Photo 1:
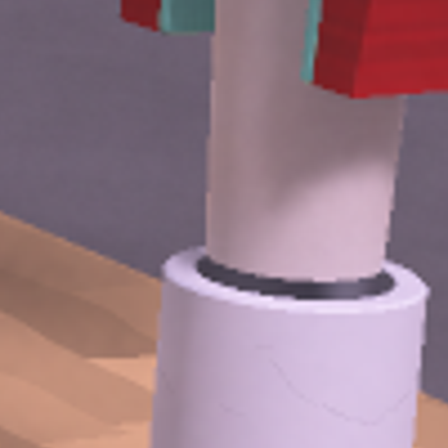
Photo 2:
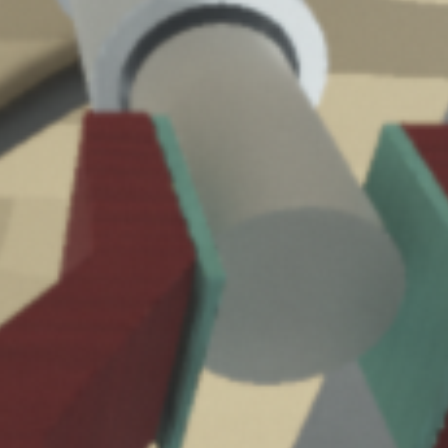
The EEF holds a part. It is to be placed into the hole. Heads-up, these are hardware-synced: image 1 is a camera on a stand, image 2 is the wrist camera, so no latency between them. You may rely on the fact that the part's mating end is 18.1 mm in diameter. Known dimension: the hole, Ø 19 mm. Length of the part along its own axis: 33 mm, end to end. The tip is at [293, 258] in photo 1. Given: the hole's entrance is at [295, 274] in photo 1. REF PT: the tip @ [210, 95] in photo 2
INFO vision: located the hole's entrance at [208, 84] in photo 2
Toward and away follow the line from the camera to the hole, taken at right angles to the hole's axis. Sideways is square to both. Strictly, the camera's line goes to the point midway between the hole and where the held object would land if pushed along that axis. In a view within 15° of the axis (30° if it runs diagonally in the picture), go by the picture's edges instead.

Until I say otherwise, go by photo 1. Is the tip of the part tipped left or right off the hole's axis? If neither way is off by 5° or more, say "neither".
neither
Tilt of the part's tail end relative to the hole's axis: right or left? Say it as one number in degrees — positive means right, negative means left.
0.1
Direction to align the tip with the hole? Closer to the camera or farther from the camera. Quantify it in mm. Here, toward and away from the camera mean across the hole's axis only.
Farther, 0.3 mm
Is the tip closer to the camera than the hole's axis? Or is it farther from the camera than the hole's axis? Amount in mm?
Closer, 0.3 mm
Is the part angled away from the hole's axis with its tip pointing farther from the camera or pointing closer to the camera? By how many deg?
Closer, 0.3°
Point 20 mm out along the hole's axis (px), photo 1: [313, 67]
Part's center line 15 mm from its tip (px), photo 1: [307, 103]
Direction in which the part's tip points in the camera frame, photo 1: [-0.06, 0.98, 0.21]
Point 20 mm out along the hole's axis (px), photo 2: [250, 197]
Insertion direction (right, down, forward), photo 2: [-0.02, -0.59, 0.81]
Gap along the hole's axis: 1.6 mm
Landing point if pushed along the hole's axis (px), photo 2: [207, 87]
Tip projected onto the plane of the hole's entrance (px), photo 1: [292, 274]
